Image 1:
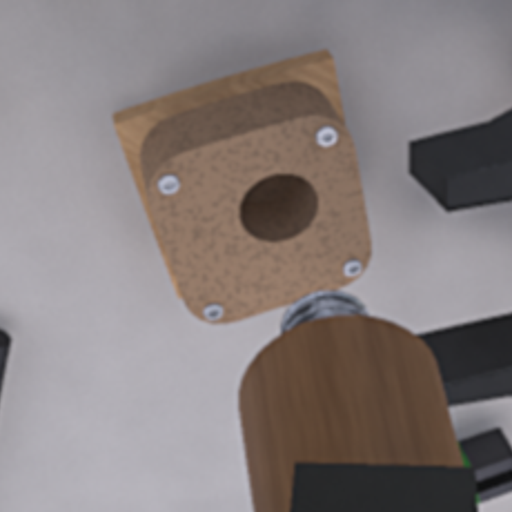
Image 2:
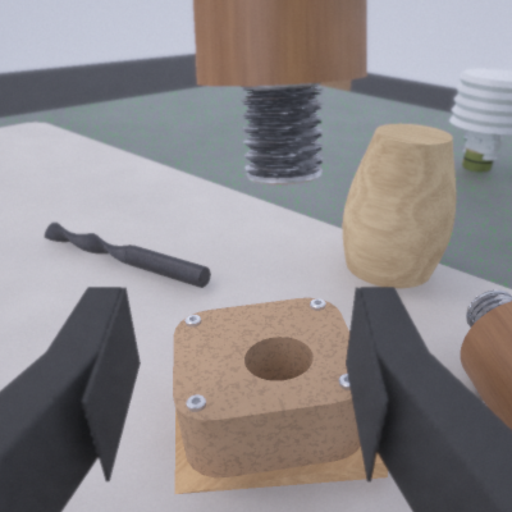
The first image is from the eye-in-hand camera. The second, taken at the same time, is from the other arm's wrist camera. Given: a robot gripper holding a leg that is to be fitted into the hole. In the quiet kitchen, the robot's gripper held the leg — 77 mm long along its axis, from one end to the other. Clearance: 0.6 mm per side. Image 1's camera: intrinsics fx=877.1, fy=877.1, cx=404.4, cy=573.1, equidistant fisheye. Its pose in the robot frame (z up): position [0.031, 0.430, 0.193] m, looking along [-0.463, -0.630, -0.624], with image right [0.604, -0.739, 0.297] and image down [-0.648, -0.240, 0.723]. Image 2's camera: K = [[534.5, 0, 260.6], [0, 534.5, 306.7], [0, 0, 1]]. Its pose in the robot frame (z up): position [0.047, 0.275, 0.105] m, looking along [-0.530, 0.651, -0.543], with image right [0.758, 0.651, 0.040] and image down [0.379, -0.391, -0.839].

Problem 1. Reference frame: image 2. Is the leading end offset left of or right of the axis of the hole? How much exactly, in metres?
Right, 0.0036 m

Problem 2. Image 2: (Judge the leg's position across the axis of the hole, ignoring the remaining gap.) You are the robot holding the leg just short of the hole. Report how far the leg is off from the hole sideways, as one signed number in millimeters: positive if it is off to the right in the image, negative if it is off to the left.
+3.6 mm

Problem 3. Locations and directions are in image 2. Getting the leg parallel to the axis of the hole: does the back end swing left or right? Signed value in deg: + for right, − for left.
-1

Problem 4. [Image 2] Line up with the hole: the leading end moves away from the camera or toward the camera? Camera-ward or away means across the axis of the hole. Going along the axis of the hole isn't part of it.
Toward

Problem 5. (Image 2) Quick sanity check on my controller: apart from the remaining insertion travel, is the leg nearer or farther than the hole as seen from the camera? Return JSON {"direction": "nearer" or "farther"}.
{"direction": "farther"}

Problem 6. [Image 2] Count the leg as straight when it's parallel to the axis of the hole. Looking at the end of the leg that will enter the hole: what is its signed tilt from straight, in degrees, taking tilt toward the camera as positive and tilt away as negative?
7°

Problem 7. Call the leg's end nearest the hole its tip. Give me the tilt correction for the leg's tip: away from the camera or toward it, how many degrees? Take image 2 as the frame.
Away from the camera, 7°
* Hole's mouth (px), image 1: x=279, y=208
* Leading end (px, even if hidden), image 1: x=325, y=325
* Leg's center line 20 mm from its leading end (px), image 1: x=341, y=403
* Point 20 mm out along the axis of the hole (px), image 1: x=300, y=258
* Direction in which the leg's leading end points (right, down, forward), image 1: [-0.19, -0.80, 0.57]
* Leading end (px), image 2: x=284, y=176
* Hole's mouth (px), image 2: x=278, y=357
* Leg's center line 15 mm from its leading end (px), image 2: x=281, y=97
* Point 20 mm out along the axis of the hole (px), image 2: x=273, y=289
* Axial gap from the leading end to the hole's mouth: 0.0459 m
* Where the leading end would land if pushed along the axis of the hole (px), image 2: x=292, y=353
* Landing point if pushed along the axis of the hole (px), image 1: x=270, y=195
